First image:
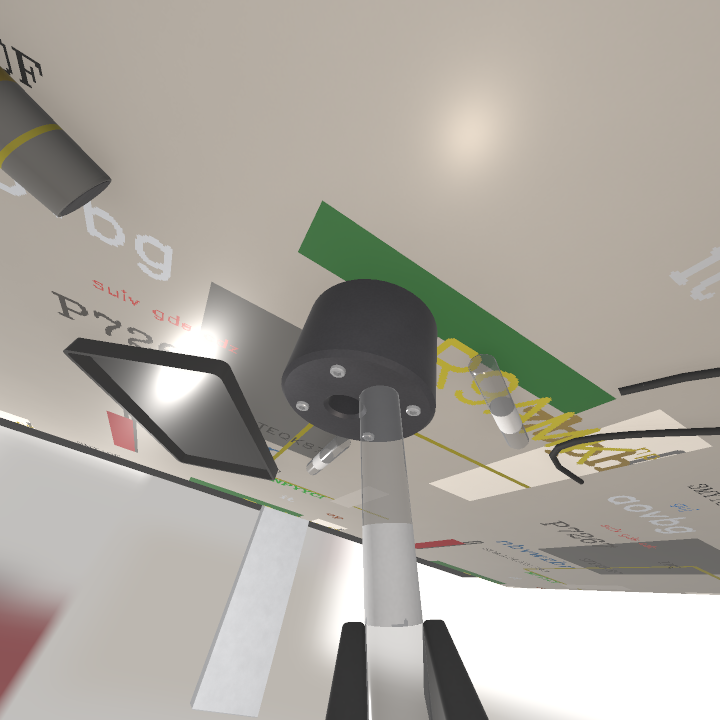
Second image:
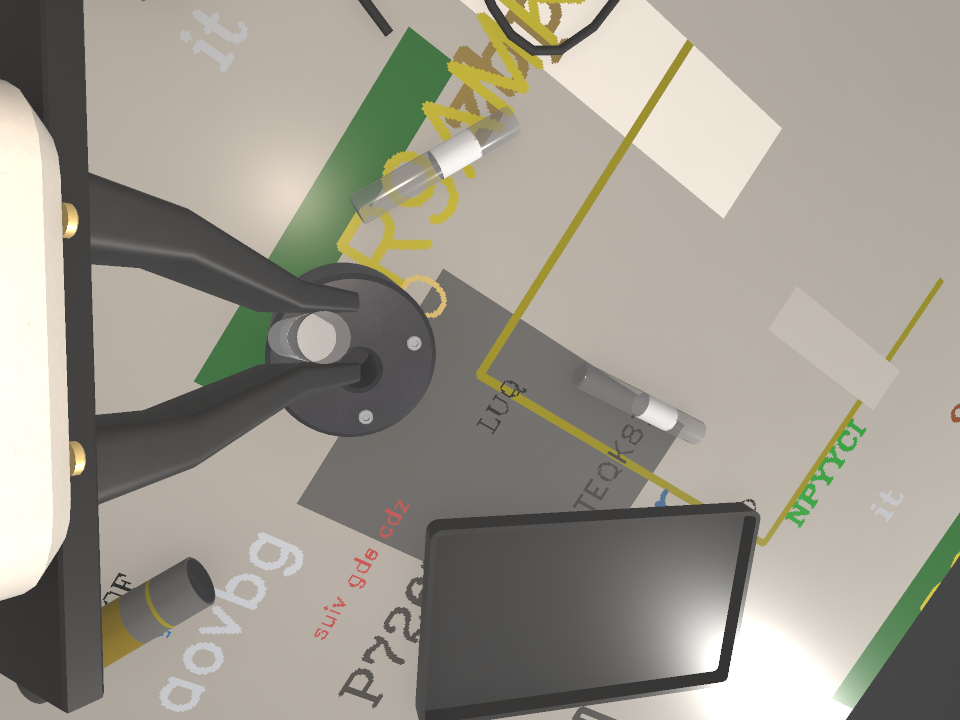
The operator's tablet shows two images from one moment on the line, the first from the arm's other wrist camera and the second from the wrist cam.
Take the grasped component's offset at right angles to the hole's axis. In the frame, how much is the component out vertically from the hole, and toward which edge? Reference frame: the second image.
14 mm, toward the top edge

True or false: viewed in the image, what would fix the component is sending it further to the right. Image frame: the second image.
True

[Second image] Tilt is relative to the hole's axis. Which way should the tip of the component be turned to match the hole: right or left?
Right

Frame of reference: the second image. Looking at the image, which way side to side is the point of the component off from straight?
Left

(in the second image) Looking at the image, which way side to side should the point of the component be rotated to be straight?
Right

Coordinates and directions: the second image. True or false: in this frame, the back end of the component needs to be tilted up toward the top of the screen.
False

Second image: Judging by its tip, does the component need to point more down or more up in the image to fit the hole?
up

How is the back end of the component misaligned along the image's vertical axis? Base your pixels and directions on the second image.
Tilted up
